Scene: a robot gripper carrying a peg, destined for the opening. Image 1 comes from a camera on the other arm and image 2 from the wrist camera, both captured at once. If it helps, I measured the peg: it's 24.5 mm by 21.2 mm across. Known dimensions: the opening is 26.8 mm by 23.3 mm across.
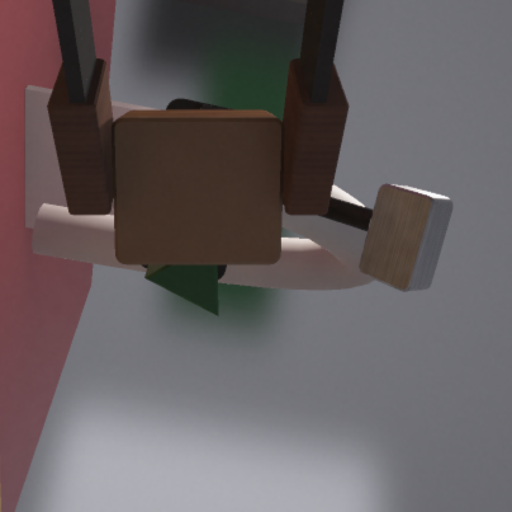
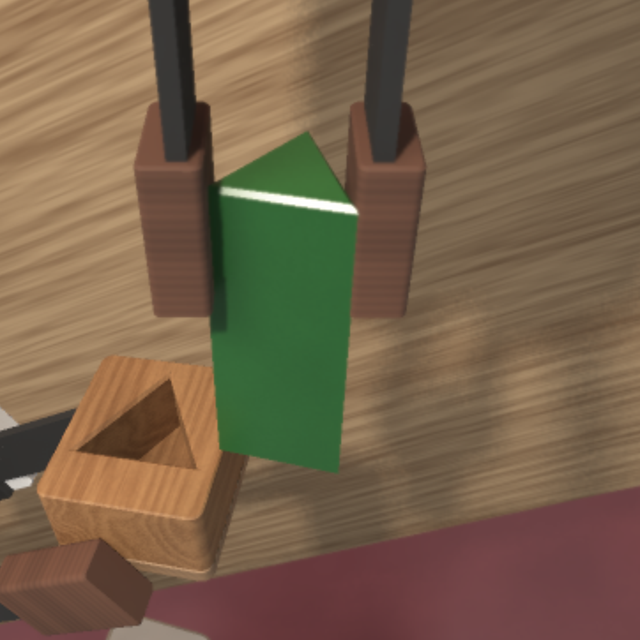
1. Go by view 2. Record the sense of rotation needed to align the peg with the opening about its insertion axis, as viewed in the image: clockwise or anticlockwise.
anticlockwise
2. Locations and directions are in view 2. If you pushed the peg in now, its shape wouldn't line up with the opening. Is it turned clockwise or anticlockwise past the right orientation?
It's turned clockwise past it.
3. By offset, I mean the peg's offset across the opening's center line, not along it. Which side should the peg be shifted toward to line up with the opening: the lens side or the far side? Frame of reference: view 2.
the far side
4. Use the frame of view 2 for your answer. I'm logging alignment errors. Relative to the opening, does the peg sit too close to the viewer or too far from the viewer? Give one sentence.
It sits too close to the viewer.
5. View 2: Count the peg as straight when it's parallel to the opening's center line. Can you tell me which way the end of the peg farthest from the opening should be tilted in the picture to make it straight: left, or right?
Left
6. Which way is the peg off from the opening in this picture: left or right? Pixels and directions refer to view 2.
right
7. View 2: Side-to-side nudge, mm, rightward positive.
-28.4 mm
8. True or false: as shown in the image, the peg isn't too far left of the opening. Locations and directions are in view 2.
True
